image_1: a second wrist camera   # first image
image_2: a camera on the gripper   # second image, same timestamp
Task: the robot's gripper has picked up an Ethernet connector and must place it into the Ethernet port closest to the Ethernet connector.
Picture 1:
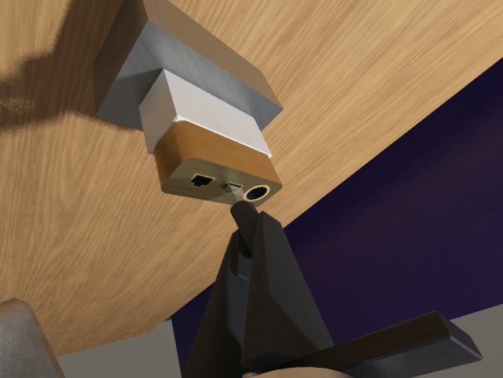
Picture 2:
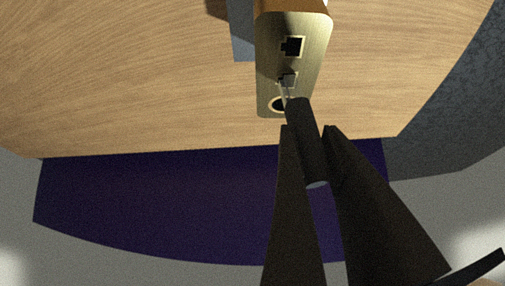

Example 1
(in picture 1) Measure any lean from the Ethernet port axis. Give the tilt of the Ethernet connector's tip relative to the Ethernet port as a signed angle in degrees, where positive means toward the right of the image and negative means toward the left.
-7.0°

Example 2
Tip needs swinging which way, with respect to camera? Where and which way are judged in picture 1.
Toward the camera.

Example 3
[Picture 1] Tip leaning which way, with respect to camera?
Away from the camera.
